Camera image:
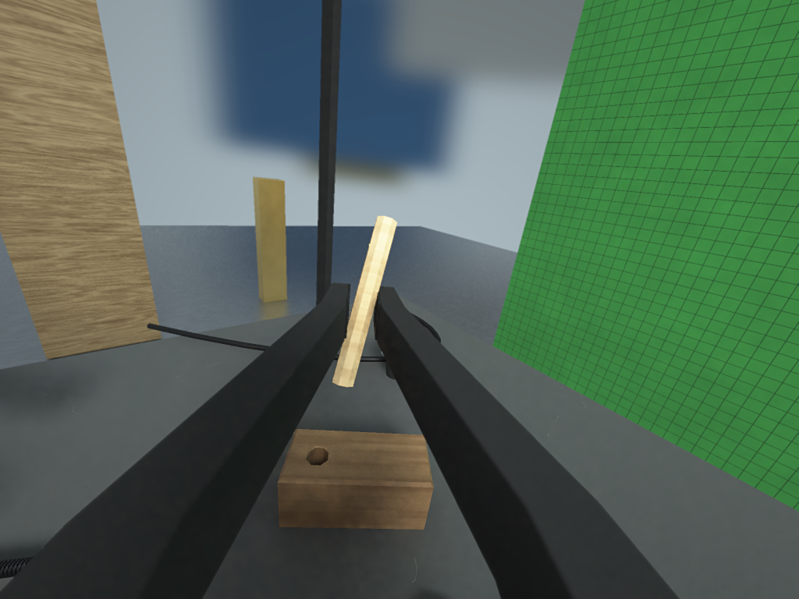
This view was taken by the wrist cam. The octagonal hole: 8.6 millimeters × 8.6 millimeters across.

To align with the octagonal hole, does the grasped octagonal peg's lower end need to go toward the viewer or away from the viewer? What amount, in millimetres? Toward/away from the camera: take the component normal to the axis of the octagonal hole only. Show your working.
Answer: Tip at (342, 383), octagonal hole at (317, 455)
Gap along the axis ≈ 42.0 mm
Pushed straight in, it lands at (337, 467)
Its miss has a component of 13.3 px toward the viewer
Scale that way ≈ 2.08 px/mm
Offset = 13.3 / 2.08 = 6.4 mm
So: away, 6.4 mm
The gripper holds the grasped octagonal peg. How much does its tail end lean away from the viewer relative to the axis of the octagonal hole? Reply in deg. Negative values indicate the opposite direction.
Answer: 23
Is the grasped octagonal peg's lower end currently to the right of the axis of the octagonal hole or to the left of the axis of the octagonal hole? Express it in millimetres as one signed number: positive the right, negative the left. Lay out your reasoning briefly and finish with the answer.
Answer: Tip at (342, 383), octagonal hole at (317, 455)
Gap along the axis ≈ 42.0 mm
Pushed straight in, it lands at (337, 467)
Its miss has a component of 20.2 px to the right
Scale that way ≈ 2.46 px/mm
Offset = 20.2 / 2.46 = 8.2 mm
So: 8.2
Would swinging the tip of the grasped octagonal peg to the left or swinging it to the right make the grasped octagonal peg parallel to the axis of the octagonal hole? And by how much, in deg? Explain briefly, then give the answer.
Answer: Tip at (342, 383)
50 mm back along its center line: (378, 251)
If it were straight, that would be at (350, 246)
The difference has a component of 33.1 px to the right
At about 2.99 px/mm, that's 33.1 / 2.99 = 11.1 mm
Its tail end leans asin(11.1 / 50) = 13° that way, so its tip points to the left
So: right, 13 degrees
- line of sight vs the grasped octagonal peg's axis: 76 degrees
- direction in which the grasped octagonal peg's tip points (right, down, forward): [-0.25, 0.96, -0.07]
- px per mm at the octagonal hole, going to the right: 2.4
